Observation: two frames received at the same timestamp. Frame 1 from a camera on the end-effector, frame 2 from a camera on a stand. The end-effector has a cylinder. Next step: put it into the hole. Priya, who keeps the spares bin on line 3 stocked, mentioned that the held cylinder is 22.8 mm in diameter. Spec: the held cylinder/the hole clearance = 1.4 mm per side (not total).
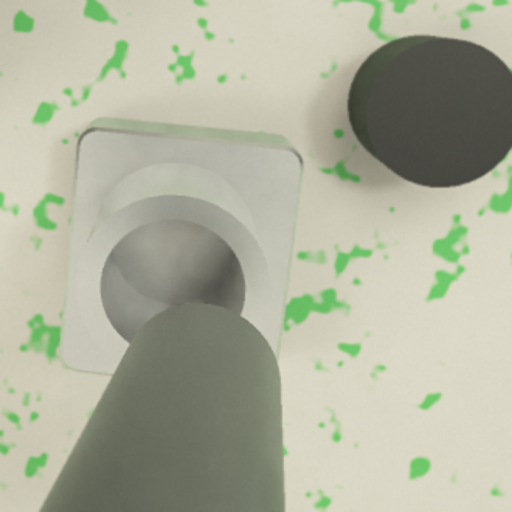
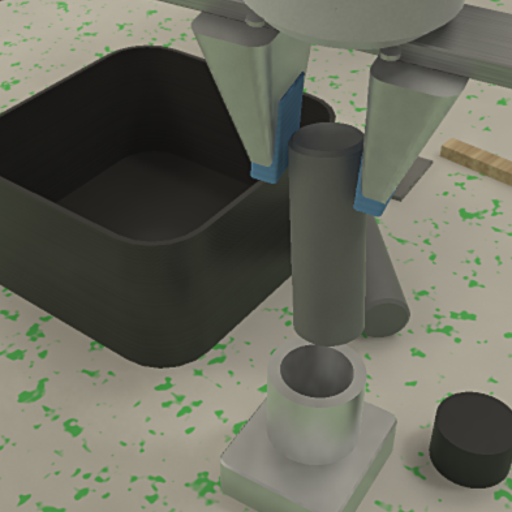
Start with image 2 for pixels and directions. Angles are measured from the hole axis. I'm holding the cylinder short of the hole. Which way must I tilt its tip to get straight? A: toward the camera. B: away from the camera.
B
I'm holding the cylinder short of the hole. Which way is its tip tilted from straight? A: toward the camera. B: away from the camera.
A
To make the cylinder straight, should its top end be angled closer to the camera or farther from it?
It should be angled closer to the camera.
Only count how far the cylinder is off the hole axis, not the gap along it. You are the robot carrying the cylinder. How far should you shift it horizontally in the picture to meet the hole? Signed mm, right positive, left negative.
-2.9 mm
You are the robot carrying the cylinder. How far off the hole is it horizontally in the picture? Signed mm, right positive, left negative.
+2.9 mm
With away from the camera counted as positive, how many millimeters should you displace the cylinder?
5.5 mm
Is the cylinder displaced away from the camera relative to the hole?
No
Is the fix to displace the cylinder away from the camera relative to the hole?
Yes
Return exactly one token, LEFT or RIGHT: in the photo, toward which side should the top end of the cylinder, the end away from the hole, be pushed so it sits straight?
RIGHT
